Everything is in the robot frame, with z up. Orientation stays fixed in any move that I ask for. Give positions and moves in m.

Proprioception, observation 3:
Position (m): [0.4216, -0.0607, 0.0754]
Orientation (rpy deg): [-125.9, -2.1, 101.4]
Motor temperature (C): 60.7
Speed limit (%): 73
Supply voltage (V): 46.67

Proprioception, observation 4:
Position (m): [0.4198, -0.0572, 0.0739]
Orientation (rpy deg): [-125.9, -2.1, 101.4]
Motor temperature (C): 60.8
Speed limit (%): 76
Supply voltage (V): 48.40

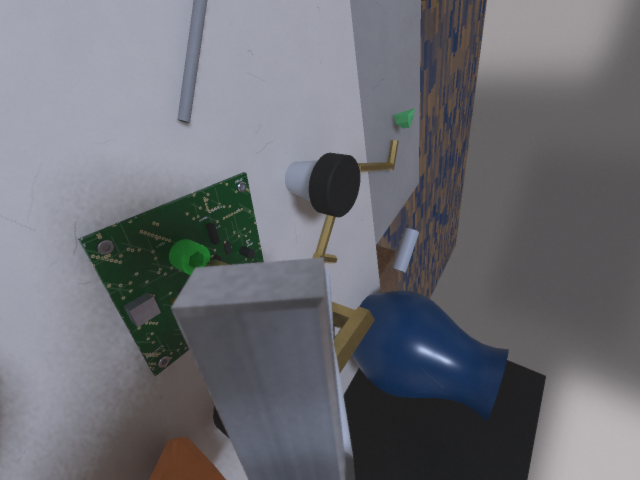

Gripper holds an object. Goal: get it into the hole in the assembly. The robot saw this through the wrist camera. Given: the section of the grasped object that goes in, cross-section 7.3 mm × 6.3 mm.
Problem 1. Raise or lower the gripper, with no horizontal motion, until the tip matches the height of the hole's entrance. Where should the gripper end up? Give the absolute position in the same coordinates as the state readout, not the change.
[0.4198, -0.0572, 0.0639]
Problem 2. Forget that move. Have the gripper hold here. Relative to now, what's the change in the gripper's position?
[0.0000, 0.0000, 0.0000]
